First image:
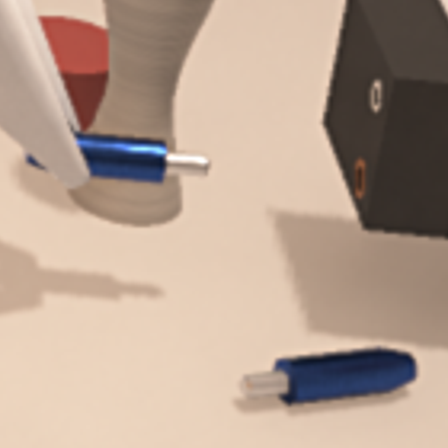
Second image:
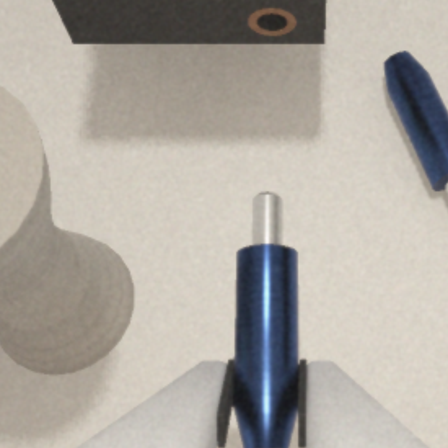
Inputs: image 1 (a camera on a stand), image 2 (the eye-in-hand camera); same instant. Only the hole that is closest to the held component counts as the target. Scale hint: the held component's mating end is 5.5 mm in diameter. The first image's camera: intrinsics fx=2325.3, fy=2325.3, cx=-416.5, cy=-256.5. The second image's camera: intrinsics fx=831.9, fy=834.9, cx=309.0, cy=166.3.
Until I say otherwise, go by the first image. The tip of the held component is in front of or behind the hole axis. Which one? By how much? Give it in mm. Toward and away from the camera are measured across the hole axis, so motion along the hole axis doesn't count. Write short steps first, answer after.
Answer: The first image: tip at [207, 166], hole at [359, 178]
The second image: tip at [267, 195], hole at [272, 22]
Let g be the gap along the axis, d the offset away from the first image's camera, and s the offset downward in the first image
s ≈ 0.8 mm
In the first image it looks 35.5 mm out along the axis: 0.97 g + 0.25 d = 35.5
In the second image it looks -0.2 mm across the axis (right is positive): -0.84 d + 0.54 s = -0.2
Solving: g = 36.4 mm, d = 0.8 mm
Answer: 0.8 mm behind
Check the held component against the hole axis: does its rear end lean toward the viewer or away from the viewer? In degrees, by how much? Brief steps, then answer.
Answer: If it were straight, the held component would be seen about 79° from end-on
It's seen about 78° from end-on
Its rear end leans 79 - 78 = 1° toward the viewer, so its tip points away from the viewer
Answer: 1° toward
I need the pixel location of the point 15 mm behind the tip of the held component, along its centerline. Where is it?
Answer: [145, 160]
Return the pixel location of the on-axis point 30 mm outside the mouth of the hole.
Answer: [235, 165]
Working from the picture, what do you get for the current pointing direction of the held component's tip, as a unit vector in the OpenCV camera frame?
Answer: [0.99, 0.08, -0.06]
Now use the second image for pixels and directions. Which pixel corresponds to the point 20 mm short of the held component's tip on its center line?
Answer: [267, 304]
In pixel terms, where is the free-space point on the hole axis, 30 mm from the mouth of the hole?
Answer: [269, 160]
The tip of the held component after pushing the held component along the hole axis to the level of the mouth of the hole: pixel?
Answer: [271, 25]
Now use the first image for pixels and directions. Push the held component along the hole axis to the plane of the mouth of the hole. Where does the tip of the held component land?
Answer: [359, 181]
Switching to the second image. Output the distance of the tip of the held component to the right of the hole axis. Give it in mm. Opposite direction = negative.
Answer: -0.2
